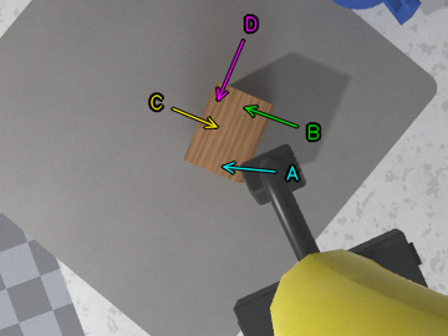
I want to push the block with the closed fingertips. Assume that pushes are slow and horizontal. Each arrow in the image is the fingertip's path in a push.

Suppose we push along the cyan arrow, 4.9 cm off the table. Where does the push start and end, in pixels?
From (275, 171) to (223, 166)

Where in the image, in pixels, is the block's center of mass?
(230, 133)

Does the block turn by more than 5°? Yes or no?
Yes
